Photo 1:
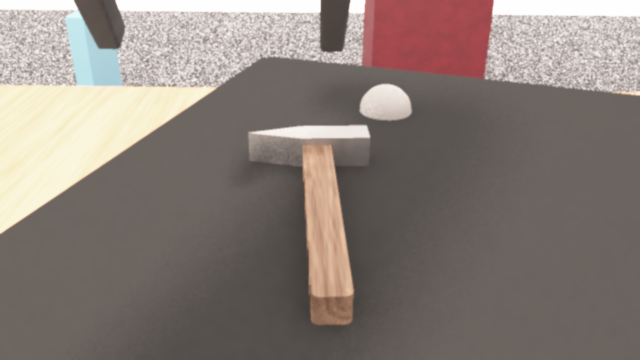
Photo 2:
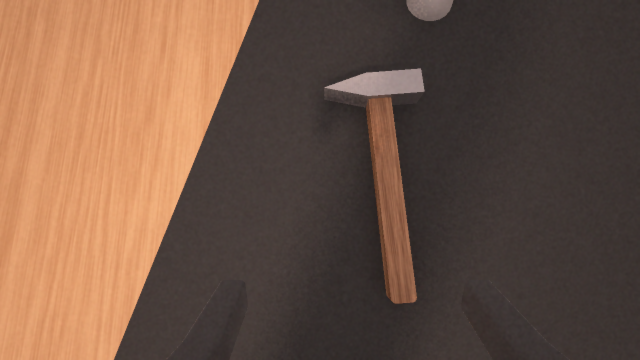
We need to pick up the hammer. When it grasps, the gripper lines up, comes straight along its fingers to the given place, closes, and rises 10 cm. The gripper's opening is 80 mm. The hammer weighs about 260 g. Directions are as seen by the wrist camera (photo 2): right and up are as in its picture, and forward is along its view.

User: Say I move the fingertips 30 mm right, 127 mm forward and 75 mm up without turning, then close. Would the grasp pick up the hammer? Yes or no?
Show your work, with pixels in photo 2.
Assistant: Open fingertips: (323, 141) and (419, 140)
Their height above the table: 11 mm
Way in: clear.
The fingers overlap it by 9 mm from their tips.
Width at the pads: 20 mm
Once gripped, the pads press on it about 5° from head-on.
Weight: about 260 g
Center of mass: (381, 101)
The pads can hold that.
Answer: Yes

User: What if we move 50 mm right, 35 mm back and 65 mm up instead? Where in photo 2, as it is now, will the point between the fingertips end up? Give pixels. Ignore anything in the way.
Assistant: (577, 87)

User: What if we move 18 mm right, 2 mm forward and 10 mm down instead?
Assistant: (401, 319)

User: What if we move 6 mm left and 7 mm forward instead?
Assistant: (335, 288)
